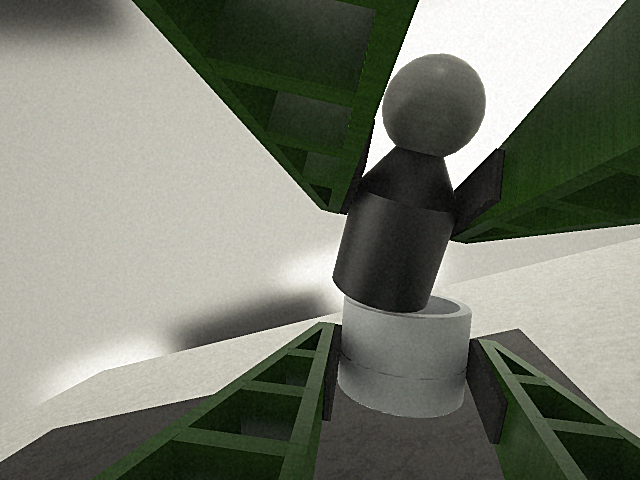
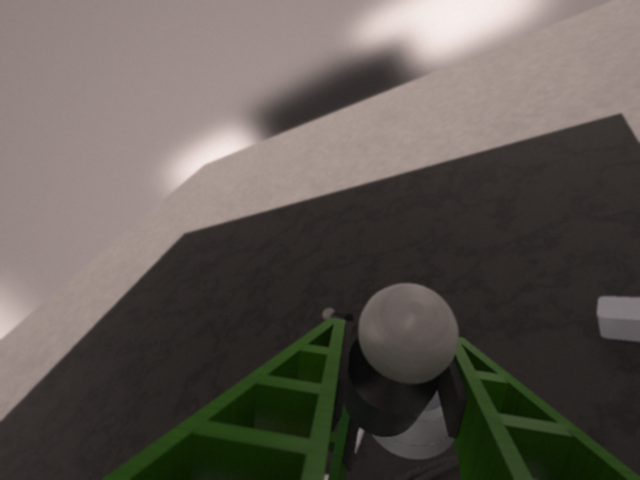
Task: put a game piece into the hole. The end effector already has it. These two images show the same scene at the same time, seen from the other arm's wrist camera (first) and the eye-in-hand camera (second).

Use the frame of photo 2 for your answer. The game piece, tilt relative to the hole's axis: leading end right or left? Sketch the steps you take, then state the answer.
Leading end at [381, 395]
50 mm back along its center line: [414, 314]
If it were straight, that would be at [377, 268]
The difference has a component of 38.0 px right
At about 4.85 px/mm, that's 38.0 / 4.85 = 7.8 mm
Its back end leans asin(7.8 / 50) = 9° that way, so its leading end points left
Answer: Left
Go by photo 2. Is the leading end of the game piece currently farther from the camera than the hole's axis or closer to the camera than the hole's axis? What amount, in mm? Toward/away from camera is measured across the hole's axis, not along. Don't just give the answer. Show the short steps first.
Photo 2: leading end at [381, 395], hole at [412, 371]
Photo 1: leading end at [378, 289], hole at [406, 300]
Let g be the gap along the axis, d the offset away from photo 2's camera, and s the offset to the right in photo 2
s ≈ -9.4 mm
In photo 2 it looks -7.8 mm out along the axis: 0.57 g + 0.82 d + 0.05 s = -7.8
In photo 1 it looks 1.9 mm out along the axis: 0.98 g + 0.2 d + 0.04 s = 1.9
Solving: g = 4.8 mm, d = -12.3 mm
Answer: Closer, 12.3 mm
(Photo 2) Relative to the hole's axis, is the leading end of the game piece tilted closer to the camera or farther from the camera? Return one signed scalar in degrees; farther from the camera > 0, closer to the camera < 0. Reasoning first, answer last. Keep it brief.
Leading end at [381, 395]
50 mm back along its center line: [414, 314]
If it were straight, that would be at [377, 268]
The difference has a component of 37.7 px closer to the camera
At about 3.36 px/mm, that's 37.7 / 3.36 = 11.2 mm
Its back end leans asin(11.2 / 50) = 13° that way, so its leading end points farther from the camera
Answer: +13
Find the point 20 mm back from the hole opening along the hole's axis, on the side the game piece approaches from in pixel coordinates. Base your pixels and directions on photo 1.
[412, 227]
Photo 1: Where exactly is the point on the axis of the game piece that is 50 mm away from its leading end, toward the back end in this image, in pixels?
[444, 67]
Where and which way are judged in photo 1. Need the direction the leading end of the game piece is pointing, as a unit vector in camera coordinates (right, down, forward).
[-0.22, 0.93, 0.30]
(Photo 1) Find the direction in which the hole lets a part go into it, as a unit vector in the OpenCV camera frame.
[-0.07, 0.99, 0.07]
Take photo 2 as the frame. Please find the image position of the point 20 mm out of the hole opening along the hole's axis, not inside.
[414, 330]
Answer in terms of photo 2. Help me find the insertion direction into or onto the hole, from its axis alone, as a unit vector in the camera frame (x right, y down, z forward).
[0.11, 0.80, 0.60]
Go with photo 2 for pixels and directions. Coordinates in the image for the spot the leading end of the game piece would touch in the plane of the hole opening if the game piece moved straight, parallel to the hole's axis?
[381, 404]
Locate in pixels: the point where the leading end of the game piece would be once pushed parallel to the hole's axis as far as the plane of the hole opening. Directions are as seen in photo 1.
[377, 309]
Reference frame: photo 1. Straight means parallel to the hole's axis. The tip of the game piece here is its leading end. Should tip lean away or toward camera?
toward
